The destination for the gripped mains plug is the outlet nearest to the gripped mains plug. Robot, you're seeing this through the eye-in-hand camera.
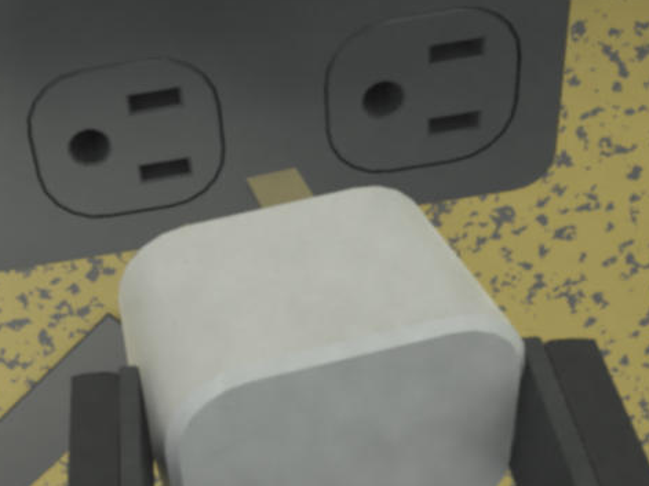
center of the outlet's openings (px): (127, 141)
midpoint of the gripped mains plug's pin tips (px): (233, 226)
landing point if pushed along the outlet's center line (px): (201, 108)
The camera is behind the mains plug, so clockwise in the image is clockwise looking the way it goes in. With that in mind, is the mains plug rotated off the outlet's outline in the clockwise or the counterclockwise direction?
It's rotated off in the clockwise direction.
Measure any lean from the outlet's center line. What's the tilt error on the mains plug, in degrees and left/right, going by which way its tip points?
8° left
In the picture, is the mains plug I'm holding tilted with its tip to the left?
Yes
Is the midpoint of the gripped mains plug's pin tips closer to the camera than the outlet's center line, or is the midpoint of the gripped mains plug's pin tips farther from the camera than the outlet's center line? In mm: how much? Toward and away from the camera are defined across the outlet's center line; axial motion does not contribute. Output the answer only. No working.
closer, 3.3 mm
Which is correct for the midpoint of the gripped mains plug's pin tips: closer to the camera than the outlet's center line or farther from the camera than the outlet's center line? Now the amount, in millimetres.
closer, 3.3 mm
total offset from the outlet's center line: 12.5 mm
